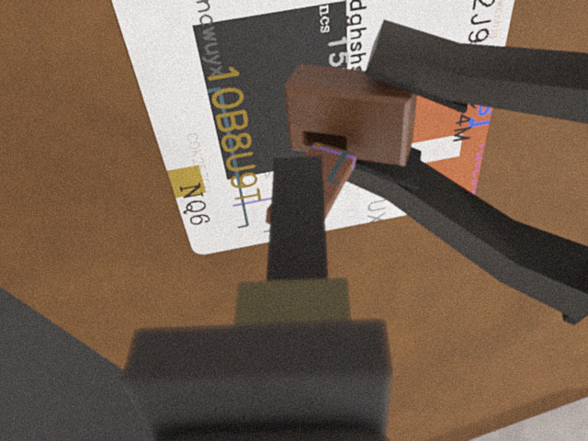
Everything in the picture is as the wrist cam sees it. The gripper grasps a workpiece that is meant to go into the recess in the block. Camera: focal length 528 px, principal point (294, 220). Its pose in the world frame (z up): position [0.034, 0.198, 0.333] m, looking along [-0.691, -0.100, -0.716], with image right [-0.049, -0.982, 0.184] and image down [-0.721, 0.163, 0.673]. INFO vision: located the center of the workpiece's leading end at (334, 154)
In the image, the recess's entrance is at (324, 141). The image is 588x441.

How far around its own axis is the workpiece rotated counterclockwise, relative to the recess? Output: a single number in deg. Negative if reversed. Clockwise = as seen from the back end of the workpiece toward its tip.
-8
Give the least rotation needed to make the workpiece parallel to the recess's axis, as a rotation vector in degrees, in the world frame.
[0, -7, 4]
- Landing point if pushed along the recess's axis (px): (338, 146)
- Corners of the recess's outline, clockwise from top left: (301, 130), (346, 136), (346, 151), (302, 145)
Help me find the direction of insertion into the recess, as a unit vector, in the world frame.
[0.00, -0.50, -0.86]
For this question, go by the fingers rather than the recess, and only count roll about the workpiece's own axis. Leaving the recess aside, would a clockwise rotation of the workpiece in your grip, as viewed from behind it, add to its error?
Yes
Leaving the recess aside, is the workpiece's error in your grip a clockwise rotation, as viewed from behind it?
Yes
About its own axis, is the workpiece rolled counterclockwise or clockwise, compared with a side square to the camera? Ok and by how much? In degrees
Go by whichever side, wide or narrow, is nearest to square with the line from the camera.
Counterclockwise, 19°
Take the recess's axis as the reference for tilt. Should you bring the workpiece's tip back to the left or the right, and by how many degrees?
The left, 3°
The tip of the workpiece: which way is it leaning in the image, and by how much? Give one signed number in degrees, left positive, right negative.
-3°
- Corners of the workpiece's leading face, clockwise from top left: (314, 141), (357, 153), (354, 167), (312, 155)
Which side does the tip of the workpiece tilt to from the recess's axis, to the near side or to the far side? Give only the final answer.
Far side
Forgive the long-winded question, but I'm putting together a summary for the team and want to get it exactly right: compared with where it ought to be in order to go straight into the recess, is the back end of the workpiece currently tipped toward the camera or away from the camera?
Toward
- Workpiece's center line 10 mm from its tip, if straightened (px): (325, 172)
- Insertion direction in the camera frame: [0.33, -0.66, 0.67]
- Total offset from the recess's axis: 5.1 mm
